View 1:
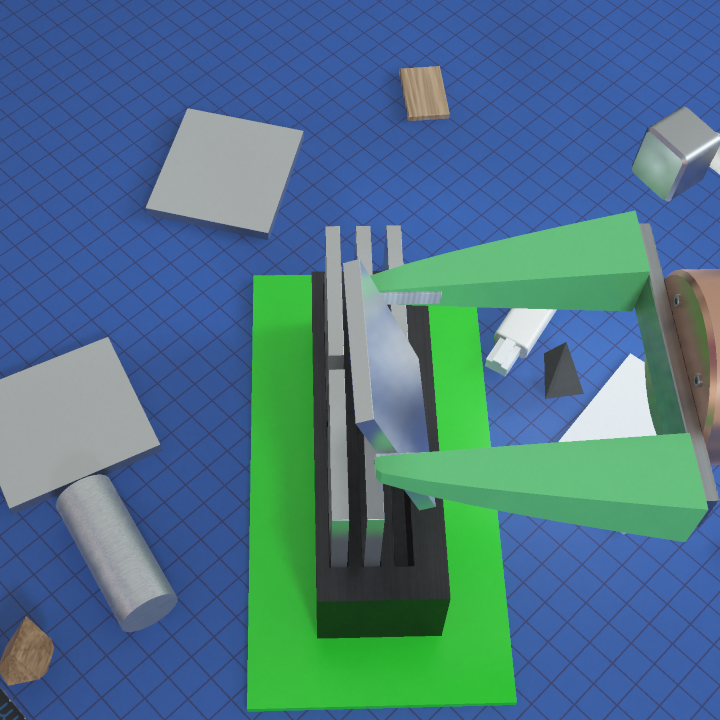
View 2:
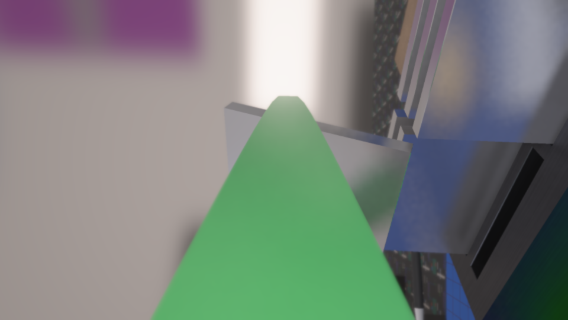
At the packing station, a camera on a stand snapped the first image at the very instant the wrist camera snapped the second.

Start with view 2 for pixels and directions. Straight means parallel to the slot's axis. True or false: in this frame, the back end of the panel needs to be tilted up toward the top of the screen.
False
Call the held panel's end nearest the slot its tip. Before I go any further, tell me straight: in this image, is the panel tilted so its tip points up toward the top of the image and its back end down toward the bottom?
No
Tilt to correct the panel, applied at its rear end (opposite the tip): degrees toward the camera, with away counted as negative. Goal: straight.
15°
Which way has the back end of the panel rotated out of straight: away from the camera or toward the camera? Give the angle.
Away from the camera, 15°
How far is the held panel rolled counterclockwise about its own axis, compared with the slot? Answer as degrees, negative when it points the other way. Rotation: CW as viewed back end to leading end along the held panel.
2
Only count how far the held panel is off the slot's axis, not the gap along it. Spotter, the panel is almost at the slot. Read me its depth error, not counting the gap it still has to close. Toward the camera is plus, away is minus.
+6 mm
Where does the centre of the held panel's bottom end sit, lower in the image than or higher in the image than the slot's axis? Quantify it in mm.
lower, 1 mm
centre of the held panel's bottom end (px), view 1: (419, 431)
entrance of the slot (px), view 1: (400, 490)
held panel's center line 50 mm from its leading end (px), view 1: (378, 370)
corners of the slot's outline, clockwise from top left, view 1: (387, 420), (405, 419), (414, 565), (395, 566)
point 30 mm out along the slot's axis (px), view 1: (404, 457)
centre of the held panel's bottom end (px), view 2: (392, 219)
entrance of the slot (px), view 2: (501, 221)
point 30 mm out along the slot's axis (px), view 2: (426, 217)
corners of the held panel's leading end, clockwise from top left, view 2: (413, 143), (411, 152), (375, 279), (378, 268)
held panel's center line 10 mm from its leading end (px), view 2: (367, 211)
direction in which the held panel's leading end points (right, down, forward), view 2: [0.91, 0.25, -0.32]
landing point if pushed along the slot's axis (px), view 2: (509, 225)
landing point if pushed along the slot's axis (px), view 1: (411, 483)
